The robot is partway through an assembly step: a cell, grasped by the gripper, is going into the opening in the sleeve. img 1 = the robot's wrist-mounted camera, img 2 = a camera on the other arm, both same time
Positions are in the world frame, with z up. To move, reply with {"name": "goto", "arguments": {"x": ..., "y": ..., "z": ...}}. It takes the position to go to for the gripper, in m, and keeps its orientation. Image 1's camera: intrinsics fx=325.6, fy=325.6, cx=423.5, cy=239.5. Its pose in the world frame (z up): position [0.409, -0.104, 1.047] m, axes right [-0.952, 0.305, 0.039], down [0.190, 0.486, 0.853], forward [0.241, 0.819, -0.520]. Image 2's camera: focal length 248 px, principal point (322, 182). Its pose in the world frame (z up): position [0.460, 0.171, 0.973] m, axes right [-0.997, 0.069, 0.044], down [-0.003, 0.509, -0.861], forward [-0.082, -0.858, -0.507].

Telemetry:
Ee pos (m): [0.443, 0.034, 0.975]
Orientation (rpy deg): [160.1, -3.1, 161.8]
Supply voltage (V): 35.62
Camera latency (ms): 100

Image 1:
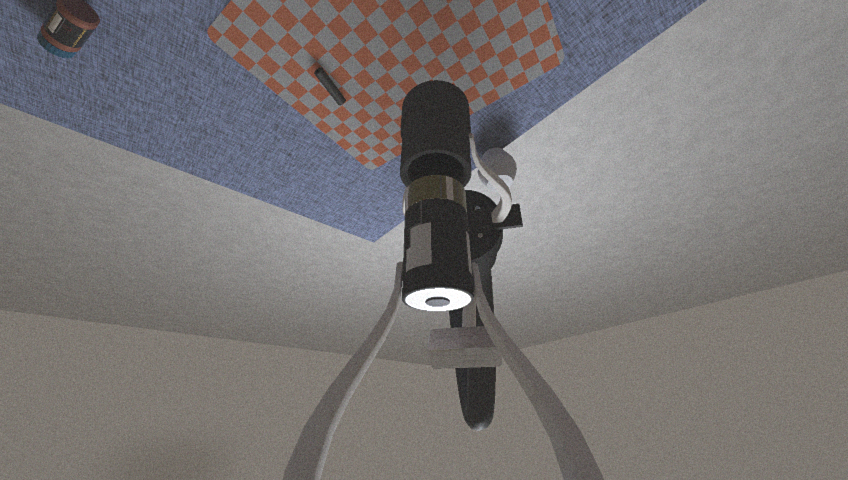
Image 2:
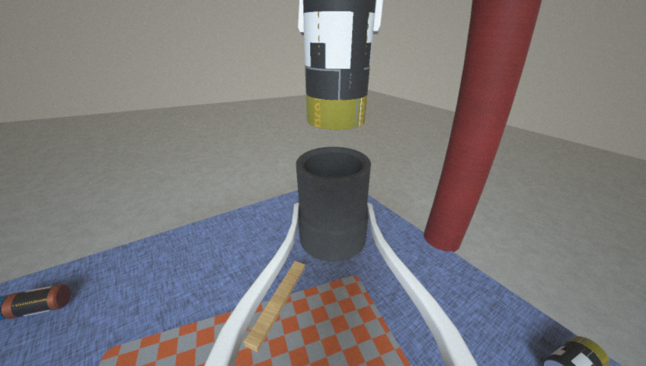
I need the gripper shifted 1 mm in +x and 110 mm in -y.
{"name": "goto", "arguments": {"x": 0.444, "y": -0.076, "z": 0.975}}
